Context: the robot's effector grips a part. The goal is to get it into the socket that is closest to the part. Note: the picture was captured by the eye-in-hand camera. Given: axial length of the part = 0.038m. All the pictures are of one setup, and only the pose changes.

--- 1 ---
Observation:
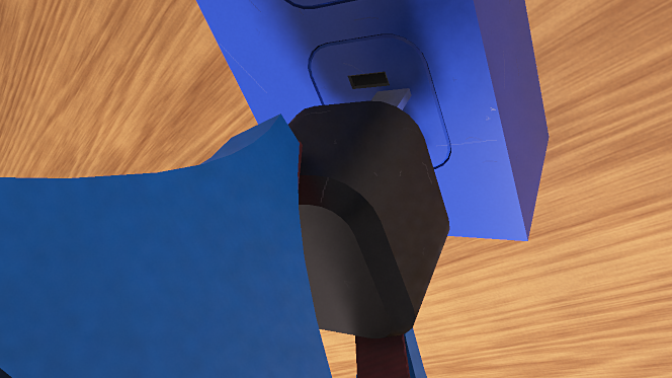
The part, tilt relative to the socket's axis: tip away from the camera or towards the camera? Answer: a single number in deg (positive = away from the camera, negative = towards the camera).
2

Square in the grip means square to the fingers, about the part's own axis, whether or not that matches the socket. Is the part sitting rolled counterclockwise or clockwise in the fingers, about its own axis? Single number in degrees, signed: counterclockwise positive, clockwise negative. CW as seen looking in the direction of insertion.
-7

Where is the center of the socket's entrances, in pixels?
[378, 109]

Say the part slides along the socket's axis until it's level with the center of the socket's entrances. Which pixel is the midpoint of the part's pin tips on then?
[405, 120]

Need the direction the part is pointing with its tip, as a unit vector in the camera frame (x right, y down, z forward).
[0.42, -0.55, 0.72]

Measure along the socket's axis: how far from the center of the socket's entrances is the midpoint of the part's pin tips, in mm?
0.5 mm

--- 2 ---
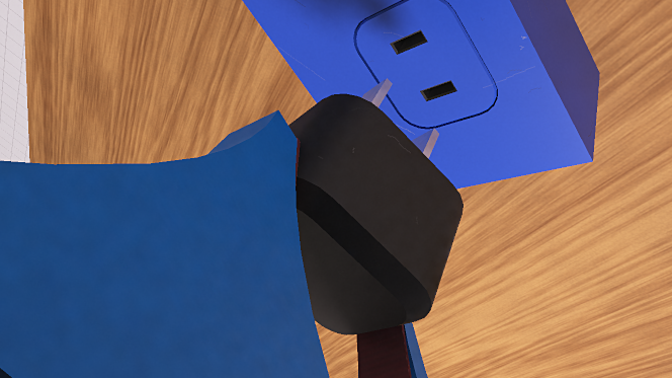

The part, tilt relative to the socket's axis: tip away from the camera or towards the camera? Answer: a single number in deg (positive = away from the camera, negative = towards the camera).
0

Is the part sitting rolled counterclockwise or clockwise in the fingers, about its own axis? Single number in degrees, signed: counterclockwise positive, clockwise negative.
19

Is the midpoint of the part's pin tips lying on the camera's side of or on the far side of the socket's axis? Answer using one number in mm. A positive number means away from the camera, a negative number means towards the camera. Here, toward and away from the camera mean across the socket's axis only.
-1.6

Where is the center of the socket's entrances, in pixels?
[423, 67]

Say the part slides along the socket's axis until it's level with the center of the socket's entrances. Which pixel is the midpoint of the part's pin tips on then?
[428, 62]

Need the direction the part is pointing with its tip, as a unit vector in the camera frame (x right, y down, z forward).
[0.41, -0.60, 0.69]

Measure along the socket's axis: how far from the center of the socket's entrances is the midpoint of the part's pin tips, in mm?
18.0 mm

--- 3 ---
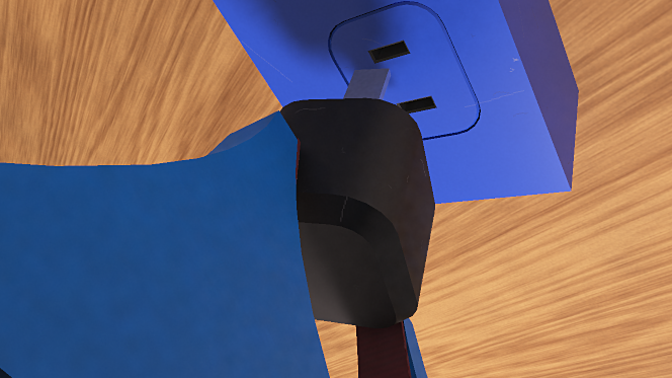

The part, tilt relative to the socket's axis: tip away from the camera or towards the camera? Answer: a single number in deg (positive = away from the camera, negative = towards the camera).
-1

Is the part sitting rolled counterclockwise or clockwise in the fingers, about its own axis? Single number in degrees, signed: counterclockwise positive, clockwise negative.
-16

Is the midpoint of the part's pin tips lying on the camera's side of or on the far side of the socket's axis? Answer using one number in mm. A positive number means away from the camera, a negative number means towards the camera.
0.8

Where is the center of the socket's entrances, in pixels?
[402, 79]

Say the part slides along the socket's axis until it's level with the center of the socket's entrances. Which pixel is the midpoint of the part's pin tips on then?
[391, 77]

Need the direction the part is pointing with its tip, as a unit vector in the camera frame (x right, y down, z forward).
[0.28, -0.67, 0.68]

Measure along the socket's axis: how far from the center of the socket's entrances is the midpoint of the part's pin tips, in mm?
7.2 mm

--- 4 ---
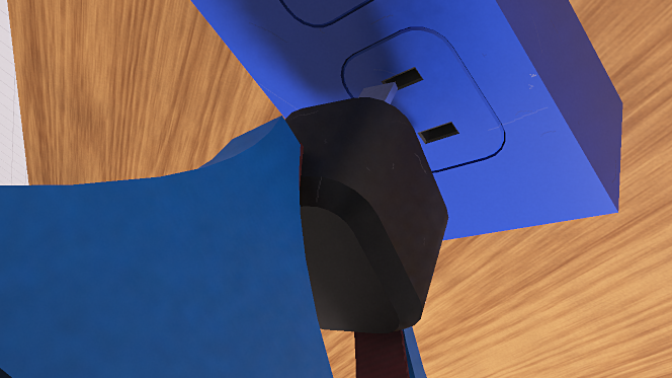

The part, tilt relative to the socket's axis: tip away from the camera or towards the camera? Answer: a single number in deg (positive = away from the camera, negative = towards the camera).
3

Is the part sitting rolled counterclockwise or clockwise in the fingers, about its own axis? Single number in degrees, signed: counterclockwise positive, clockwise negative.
-4

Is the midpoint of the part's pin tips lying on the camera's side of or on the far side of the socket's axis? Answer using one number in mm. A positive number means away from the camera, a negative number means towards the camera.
2.7

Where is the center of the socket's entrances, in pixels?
[420, 107]

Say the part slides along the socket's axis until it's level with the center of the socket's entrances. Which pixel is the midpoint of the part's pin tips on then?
[398, 108]

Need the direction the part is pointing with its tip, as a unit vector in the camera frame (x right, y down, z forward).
[0.36, -0.58, 0.73]

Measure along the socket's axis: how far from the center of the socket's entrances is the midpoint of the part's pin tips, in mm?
2.6 mm

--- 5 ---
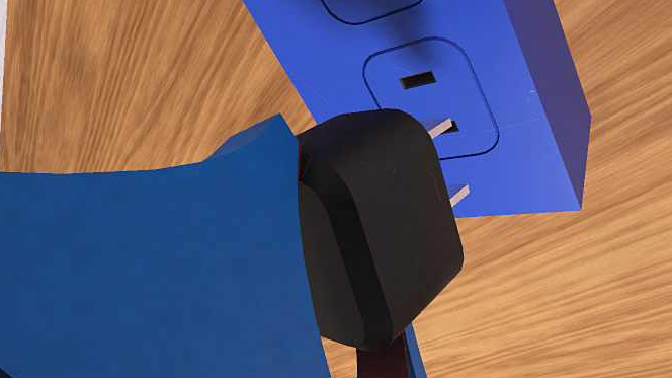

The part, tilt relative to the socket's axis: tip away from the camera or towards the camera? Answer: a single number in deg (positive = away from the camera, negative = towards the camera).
7

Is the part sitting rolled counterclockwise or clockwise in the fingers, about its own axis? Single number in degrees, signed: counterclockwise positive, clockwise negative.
2

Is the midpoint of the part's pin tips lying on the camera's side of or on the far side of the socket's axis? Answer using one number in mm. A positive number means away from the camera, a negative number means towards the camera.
-4.5

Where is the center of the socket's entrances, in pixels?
[429, 104]

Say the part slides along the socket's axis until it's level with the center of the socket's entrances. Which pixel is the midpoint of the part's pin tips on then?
[467, 102]

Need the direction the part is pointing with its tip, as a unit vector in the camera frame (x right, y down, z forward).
[0.67, -0.35, 0.66]

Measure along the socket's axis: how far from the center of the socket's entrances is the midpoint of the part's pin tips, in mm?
17.1 mm

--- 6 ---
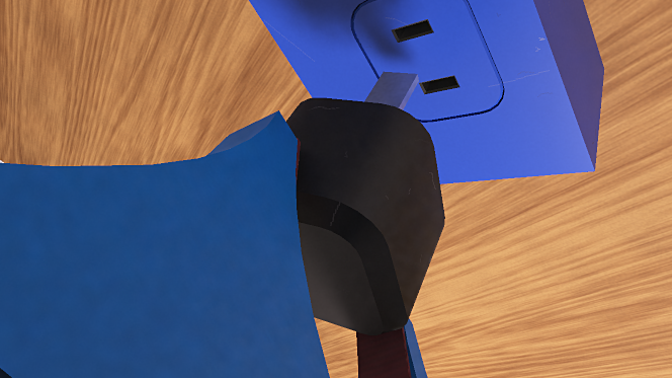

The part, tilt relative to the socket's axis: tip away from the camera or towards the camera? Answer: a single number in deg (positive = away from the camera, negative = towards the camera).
-1

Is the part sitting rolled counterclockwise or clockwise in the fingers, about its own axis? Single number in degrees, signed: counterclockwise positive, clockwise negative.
-17

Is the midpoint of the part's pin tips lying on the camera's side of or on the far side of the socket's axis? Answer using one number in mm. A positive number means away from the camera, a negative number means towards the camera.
2.3

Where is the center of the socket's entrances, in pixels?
[426, 59]

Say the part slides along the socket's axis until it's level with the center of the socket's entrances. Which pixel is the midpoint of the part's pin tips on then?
[424, 68]

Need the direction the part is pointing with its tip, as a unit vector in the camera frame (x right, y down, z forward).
[0.43, -0.65, 0.63]

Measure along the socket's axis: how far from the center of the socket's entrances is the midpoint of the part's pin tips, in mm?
11.1 mm

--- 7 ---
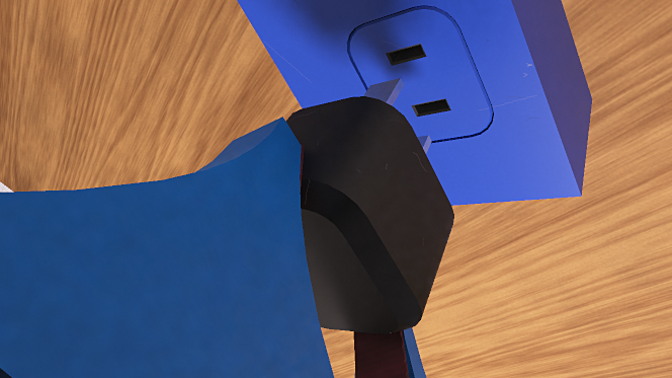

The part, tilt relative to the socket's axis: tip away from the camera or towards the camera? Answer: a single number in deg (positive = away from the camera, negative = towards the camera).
0

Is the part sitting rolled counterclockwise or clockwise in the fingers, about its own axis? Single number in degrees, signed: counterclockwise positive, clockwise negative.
0

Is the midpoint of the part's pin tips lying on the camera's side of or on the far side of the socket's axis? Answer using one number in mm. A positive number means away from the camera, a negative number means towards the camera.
0.0

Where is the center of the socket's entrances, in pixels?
[418, 82]

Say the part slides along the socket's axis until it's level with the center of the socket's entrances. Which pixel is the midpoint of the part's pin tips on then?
[418, 82]

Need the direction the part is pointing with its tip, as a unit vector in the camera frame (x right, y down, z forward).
[0.41, -0.60, 0.69]

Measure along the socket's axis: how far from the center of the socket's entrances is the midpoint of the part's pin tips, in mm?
10.4 mm

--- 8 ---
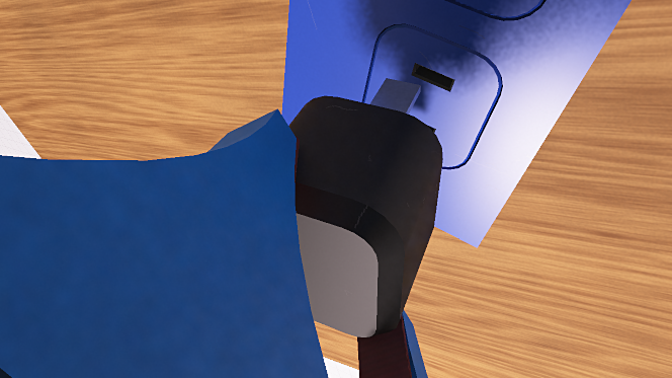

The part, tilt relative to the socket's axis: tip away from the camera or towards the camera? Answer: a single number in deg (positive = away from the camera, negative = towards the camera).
4

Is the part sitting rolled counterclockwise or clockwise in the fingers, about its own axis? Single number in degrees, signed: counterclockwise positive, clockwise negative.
-28

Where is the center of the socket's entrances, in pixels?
[424, 102]

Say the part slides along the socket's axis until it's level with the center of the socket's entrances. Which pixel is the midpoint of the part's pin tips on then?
[411, 97]

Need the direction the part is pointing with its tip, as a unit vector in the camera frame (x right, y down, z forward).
[0.41, -0.60, 0.69]

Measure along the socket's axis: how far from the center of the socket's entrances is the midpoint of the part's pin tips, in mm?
4.8 mm
